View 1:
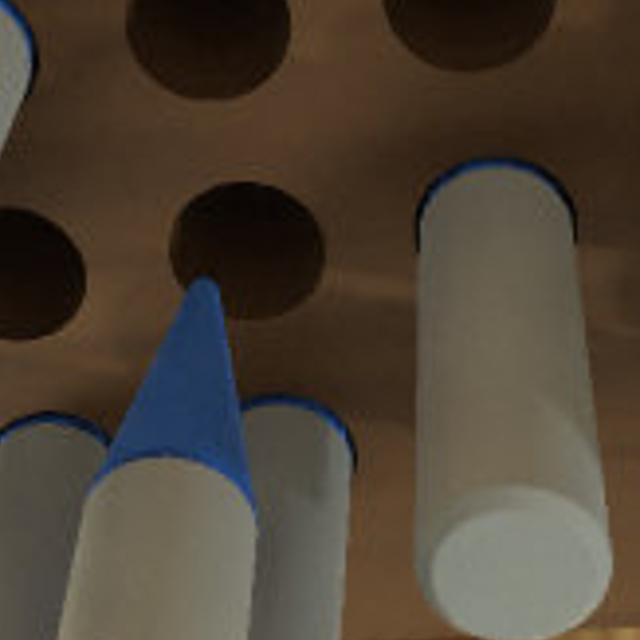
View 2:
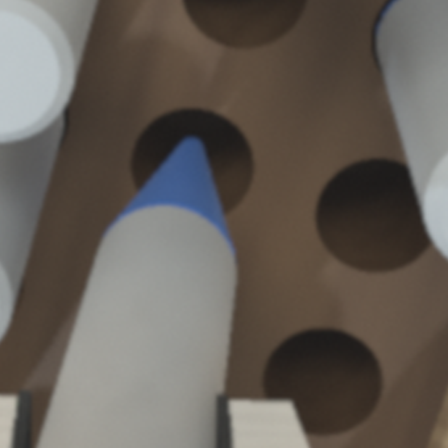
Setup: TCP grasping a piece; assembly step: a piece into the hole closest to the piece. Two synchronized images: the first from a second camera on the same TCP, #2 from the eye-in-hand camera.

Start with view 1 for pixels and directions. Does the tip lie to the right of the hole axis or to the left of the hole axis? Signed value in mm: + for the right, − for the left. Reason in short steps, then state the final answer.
Tip at (203, 291), hole at (246, 252)
Gap along the axis ≈ 4.0 mm
Pushed straight in, it lands at (208, 265)
Its miss has a component of 35.2 px to the left
Scale that way ≈ 12.67 px/mm
Offset = 35.2 / 12.67 = 2.8 mm
So: -2.8

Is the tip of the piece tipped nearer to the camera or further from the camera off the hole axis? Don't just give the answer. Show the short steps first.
If it were straight, the piece would be seen about 31° from end-on
It's seen about 33° from end-on
Its rear end leans 33 - 31 = 2° further from the camera, so its tip points nearer to the camera
So: Nearer

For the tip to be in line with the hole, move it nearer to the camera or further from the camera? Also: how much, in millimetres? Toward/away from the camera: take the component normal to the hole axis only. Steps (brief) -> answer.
View 1: tip at (203, 291), hole at (246, 252)
View 2: tip at (191, 149), hole at (192, 166)
Let g be the gap along the axis, d the offset away from view 1's camera, and s the offset to the right in view 1
s ≈ -2.8 mm
In view 1 it looks 3.5 mm out along the axis: 0.49 g + 0.87 d + 0.02 s = 3.5
In view 2 it looks -1.7 mm out along the axis: 0.36 g - 0.47 d + 0.81 s = -1.7
Solving: g = 4.0 mm, d = 1.8 mm
So: Nearer, 1.8 mm
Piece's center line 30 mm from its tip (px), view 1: (167, 541)
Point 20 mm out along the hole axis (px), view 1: (224, 390)
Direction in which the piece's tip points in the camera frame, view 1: [0.11, -0.53, 0.84]
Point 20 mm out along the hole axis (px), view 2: (187, 247)
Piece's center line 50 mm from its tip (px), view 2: (138, 401)
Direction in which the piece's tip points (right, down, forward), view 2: [0.12, -0.25, 0.96]
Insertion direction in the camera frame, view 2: [0.07, -0.25, 0.96]
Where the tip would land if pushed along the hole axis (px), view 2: (192, 135)

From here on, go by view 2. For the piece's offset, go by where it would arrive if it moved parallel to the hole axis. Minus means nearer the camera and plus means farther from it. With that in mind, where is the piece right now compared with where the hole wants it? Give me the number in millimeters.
-3.3 mm

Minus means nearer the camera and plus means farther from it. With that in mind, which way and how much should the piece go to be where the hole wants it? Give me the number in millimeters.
+3.3 mm

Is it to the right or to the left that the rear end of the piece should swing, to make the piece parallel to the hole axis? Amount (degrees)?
Right, 3°
